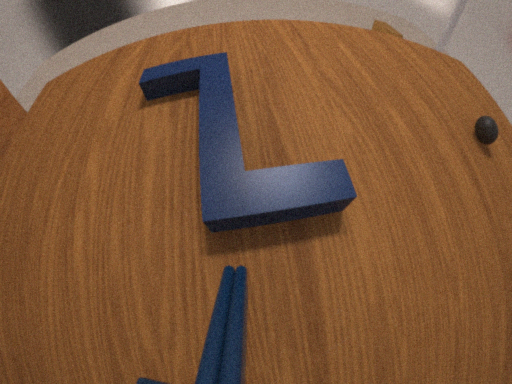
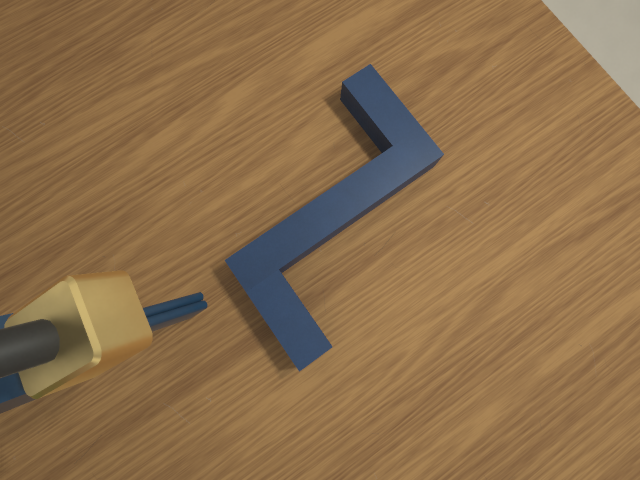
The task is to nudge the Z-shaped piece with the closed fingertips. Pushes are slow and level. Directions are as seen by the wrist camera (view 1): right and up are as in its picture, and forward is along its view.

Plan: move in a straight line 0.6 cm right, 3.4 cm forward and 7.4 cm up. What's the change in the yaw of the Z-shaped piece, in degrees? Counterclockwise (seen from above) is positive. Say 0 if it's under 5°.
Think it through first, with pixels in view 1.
The push goes from [236, 283] to [249, 149].
In view 1, it goes mostly up.
The center of mass is at [218, 117].
The push's line passes right of the center of mass.
Pushing up, right of the center of mass, turns it counterclockwise.
Answer: 8

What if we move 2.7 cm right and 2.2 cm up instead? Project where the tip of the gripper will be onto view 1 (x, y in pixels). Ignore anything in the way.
[289, 242]

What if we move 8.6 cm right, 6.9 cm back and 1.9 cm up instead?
[493, 280]

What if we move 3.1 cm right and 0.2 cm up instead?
[297, 280]

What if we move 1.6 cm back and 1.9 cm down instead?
[234, 332]

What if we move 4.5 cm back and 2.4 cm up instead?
[219, 272]
